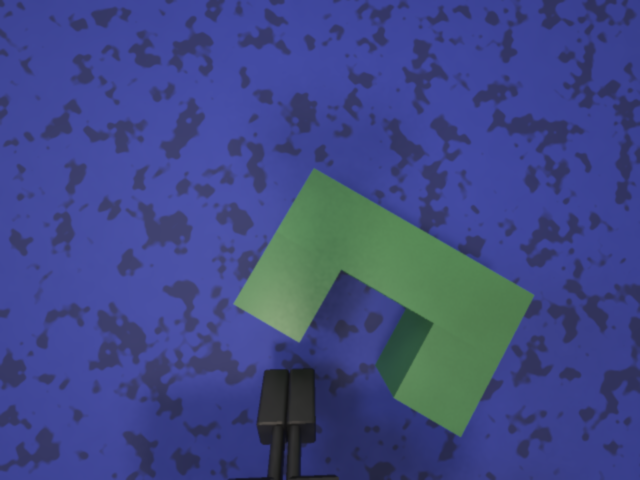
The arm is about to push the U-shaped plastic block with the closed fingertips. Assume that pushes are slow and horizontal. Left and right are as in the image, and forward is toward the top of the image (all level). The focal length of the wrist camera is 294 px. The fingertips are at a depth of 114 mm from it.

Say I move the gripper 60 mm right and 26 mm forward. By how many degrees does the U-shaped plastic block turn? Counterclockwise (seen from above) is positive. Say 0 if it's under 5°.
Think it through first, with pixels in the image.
The push goes from (290, 379) to (442, 310).
In the image, it goes mostly right.
The center of mass is at (380, 286).
The push's line passes below the center of mass.
Pushing right, below the center of mass, turns it counterclockwise.
Answer: 33

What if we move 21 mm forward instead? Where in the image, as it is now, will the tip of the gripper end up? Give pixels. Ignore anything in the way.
(290, 323)
